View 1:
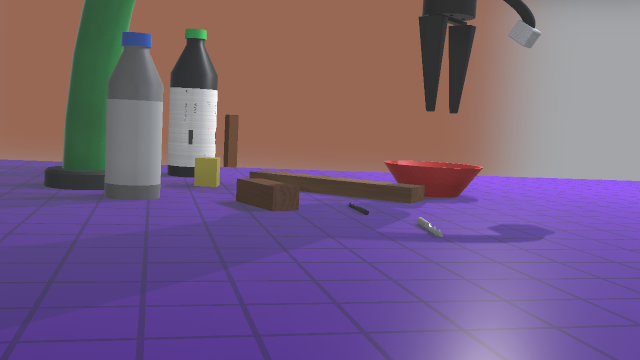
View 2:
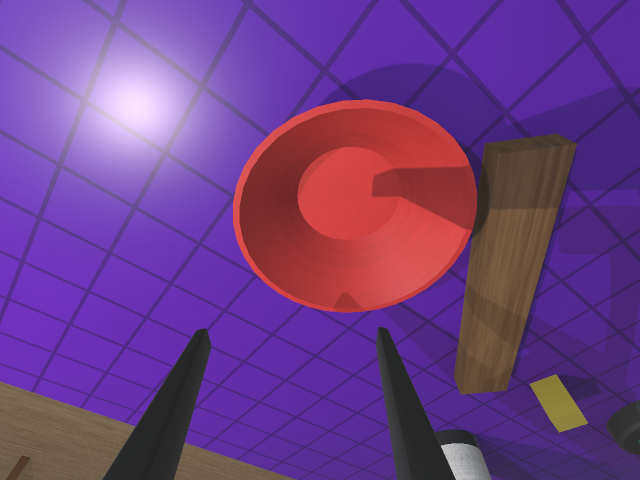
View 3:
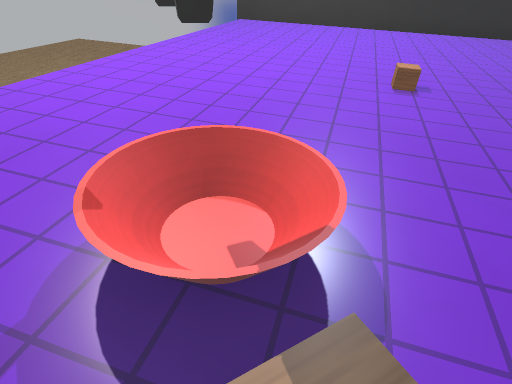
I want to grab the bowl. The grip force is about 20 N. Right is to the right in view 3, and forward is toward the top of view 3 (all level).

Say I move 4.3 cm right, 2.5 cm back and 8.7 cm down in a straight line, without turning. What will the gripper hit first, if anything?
The bowl
